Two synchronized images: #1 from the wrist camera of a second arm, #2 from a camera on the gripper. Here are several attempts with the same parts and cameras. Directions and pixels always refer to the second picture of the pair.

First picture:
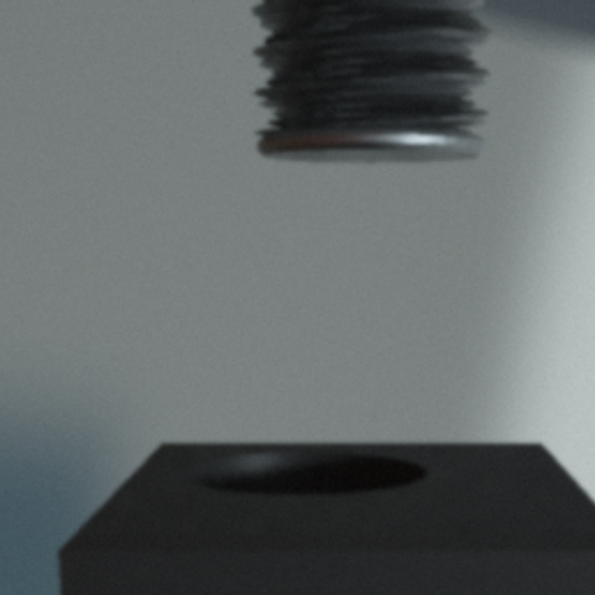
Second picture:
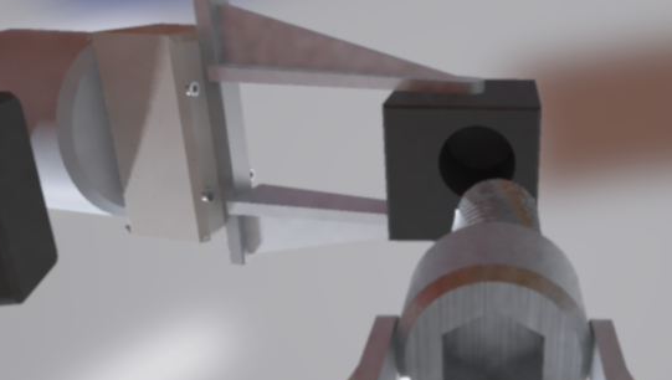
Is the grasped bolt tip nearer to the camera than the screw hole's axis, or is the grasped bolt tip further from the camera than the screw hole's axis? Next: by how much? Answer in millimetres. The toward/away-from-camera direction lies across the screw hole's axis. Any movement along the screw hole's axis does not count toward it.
5.3 mm further

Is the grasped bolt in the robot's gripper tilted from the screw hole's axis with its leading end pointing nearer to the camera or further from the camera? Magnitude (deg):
0 degrees

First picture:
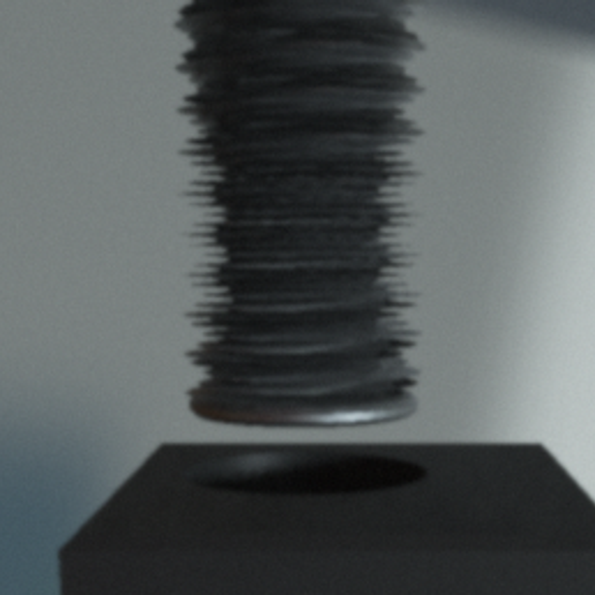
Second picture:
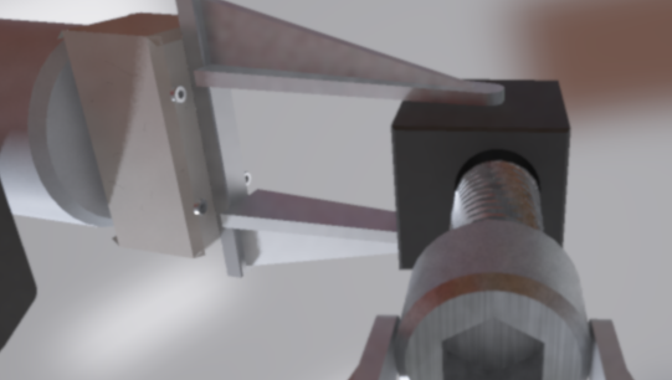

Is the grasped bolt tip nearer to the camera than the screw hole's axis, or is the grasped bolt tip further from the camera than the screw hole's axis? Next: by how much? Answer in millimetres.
0.0 mm

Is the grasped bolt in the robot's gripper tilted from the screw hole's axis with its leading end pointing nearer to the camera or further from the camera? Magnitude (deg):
0 degrees

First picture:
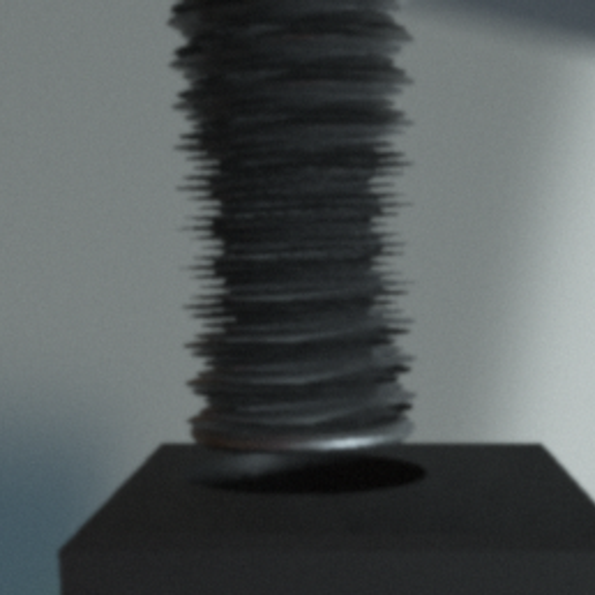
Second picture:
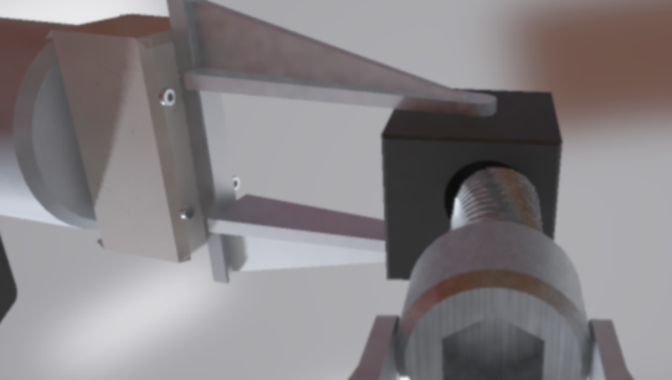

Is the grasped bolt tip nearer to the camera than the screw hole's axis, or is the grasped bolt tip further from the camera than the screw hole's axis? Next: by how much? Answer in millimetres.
0.2 mm nearer

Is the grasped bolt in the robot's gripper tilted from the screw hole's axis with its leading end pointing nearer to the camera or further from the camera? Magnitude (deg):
1 degree further

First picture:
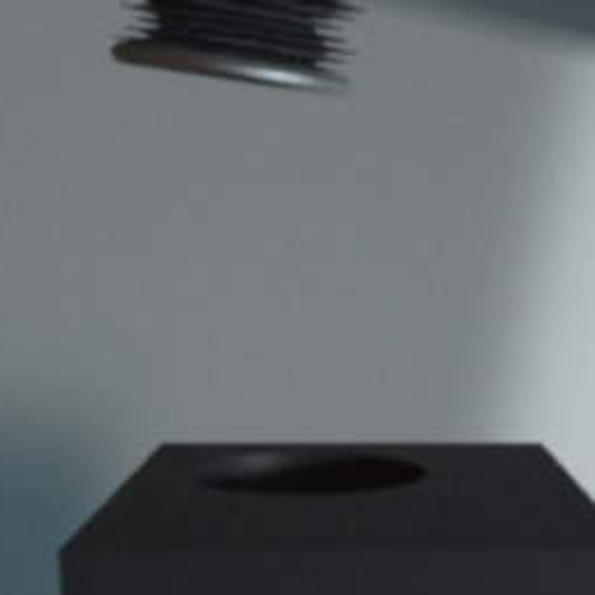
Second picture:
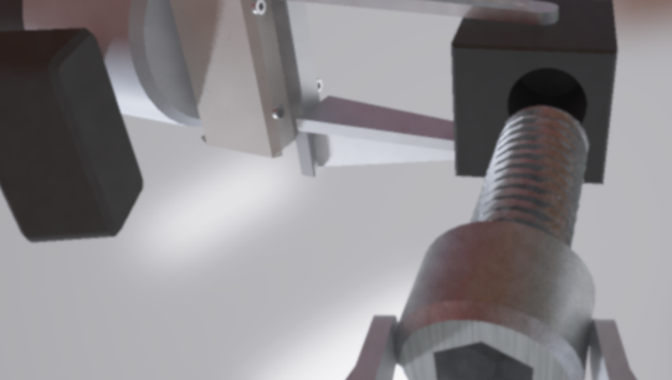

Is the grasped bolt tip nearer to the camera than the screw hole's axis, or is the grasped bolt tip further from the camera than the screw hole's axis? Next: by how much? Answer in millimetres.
5.5 mm nearer

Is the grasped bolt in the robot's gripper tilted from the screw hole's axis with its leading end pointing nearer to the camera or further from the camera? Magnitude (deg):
9 degrees nearer

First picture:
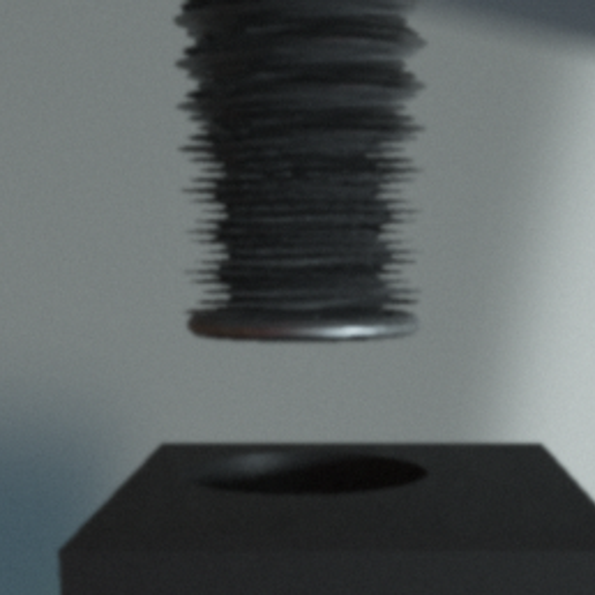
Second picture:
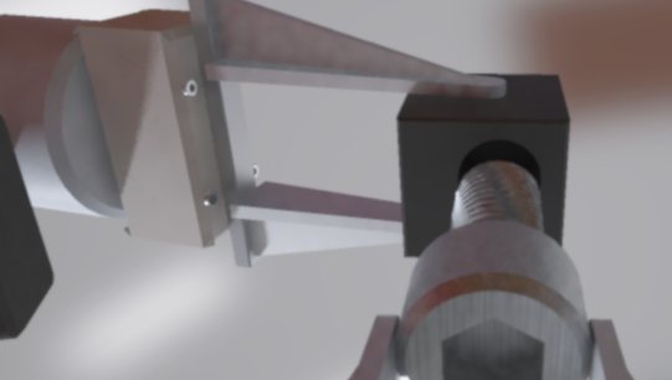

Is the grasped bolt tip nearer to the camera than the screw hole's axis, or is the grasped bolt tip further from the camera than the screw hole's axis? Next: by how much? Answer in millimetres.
0.1 mm further

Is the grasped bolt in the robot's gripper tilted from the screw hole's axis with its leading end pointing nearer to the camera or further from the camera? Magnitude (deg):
0 degrees
